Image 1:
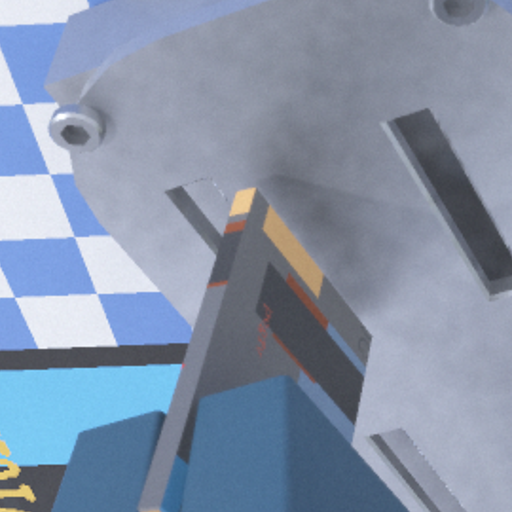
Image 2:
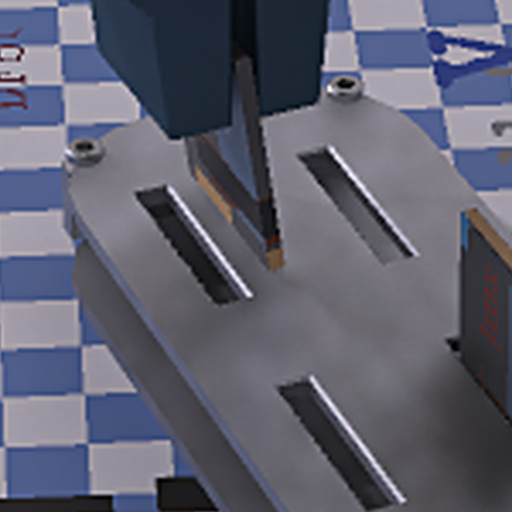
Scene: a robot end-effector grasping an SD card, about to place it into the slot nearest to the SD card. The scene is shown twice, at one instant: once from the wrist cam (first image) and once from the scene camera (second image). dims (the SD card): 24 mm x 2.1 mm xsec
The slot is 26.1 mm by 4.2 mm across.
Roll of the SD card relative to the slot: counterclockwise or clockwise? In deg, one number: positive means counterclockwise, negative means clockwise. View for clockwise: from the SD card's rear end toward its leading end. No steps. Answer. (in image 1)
1

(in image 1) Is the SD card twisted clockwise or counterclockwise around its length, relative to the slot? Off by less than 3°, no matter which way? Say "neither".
neither

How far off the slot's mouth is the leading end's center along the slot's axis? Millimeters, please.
1.7 mm

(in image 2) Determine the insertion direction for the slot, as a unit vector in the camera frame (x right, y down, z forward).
[0.06, 0.86, 0.51]

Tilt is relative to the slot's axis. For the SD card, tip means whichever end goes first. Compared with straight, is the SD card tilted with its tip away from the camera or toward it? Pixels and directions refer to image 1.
It's tilted with its tip toward the camera.

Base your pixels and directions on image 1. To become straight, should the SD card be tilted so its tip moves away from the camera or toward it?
It should be tilted so its tip moves away from the camera.

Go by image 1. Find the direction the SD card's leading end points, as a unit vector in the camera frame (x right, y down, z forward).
[0.12, -0.72, 0.68]

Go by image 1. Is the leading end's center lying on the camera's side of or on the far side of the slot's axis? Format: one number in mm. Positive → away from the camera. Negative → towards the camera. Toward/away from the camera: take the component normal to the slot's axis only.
-3.6

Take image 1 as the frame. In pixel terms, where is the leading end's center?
(308, 266)

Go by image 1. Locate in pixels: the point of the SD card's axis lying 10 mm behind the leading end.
(288, 351)

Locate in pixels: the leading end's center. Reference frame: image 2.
(237, 219)

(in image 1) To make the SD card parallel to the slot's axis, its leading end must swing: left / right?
left

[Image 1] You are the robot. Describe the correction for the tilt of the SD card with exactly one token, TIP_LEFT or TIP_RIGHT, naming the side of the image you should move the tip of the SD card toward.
TIP_LEFT

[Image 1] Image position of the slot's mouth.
(256, 271)

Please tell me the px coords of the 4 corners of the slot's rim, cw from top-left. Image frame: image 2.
(137, 193), (167, 186), (248, 295), (217, 303)

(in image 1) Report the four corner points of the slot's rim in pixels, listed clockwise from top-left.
(169, 192), (208, 180), (332, 341), (297, 350)

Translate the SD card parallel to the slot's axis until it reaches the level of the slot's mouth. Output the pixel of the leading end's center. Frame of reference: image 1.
(310, 253)

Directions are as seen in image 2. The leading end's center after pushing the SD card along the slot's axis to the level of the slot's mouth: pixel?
(237, 231)

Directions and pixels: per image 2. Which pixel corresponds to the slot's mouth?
(191, 243)

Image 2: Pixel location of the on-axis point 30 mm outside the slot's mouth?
(187, 40)
